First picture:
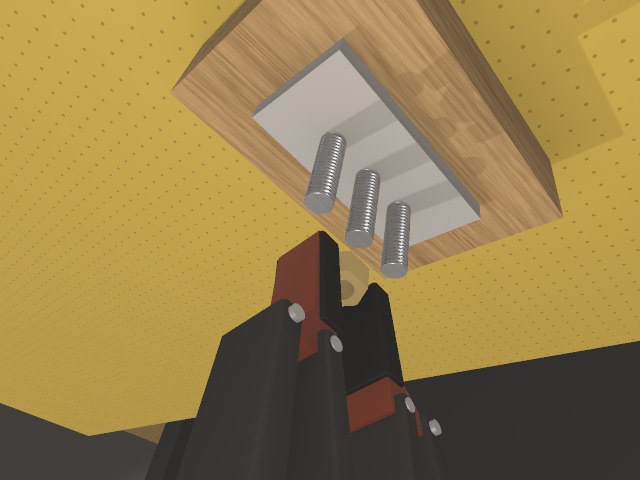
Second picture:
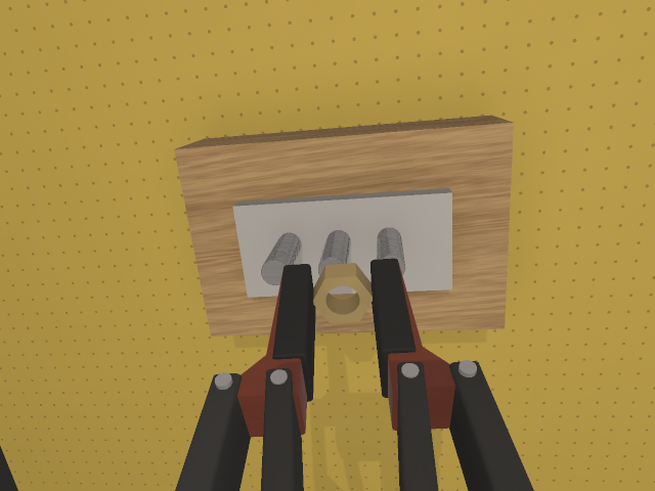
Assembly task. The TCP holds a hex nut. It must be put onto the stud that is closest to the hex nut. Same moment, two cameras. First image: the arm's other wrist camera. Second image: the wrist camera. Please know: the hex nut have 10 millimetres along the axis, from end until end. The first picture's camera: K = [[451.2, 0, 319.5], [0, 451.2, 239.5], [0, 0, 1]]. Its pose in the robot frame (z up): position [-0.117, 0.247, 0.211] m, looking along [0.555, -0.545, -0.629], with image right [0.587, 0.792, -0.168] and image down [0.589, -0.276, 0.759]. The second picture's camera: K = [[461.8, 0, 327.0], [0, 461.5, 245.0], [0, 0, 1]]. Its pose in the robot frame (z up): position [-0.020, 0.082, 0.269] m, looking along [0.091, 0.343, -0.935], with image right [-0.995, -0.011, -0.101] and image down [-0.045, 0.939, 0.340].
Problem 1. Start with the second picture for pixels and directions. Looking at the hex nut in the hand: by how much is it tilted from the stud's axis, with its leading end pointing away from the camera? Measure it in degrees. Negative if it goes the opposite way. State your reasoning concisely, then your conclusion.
If it were straight, the hex nut would be seen about 25° from end-on
It's seen about 31° from end-on
Its back end leans 31 - 25 = 6° away from the camera, so its leading end points towards the camera
Answer: -6
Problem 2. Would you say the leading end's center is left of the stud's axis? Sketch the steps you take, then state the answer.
Leading end at (342, 285), stud at (331, 271)
Gap along the axis ≈ 18.5 mm
Pushed straight on, it lands at (345, 267)
Its miss has a component of 13.0 px right
Scale that way ≈ 2.4 px/mm
Offset = 13.0 / 2.4 = 5.4 mm
Answer: no
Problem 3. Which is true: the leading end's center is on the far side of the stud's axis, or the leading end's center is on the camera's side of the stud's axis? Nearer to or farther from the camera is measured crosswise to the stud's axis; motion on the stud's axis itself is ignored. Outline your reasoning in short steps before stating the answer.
The second picture: leading end at (342, 285), stud at (331, 271)
The first picture: leading end at (340, 269), stud at (358, 239)
Let g be the gap along the axis, d the offset away from the second picture's camera, and s the offset to the right in the second picture
s ≈ 5.4 mm
In the second picture it looks 4.4 mm out along the axis: 0.4 g + 0.92 d - 0.03 s = 4.4
In the first picture it looks 12.1 mm out along the axis: 0.77 g - 0.31 d - 0.56 s = 12.1
Solving: g = 18.4 mm, d = -3.0 mm
Answer: camera's side
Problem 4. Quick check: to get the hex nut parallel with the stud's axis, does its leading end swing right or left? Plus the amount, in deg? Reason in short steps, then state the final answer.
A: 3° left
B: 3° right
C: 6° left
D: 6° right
Leading end at (342, 285)
10 mm back along its center line: (342, 300)
If it were straight, that would be at (340, 297)
The difference has a component of 2.7 px right
At about 2.79 px/mm, that's 2.7 / 2.79 = 1.0 mm
Its back end leans asin(1.0 / 10) = 6° that way, so its leading end points left
Answer: D
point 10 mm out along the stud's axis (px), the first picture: (355, 259)
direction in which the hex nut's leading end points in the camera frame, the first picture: [0.12, -0.67, 0.73]
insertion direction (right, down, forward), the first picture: [0.17, -0.76, 0.63]
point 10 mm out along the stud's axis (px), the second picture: (329, 280)
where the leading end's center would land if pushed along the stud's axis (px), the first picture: (346, 232)
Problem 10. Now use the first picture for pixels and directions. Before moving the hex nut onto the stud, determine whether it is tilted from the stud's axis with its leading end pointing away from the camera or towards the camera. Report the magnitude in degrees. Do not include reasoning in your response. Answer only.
away, 8°
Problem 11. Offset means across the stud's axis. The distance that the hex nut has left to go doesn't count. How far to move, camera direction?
3.2 mm away from the camera.
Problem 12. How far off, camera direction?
3.2 mm too close to the camera.
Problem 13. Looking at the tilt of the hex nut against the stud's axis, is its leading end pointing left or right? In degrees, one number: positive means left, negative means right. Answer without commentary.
2
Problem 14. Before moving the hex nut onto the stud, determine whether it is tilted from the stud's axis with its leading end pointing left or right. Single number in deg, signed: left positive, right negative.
2
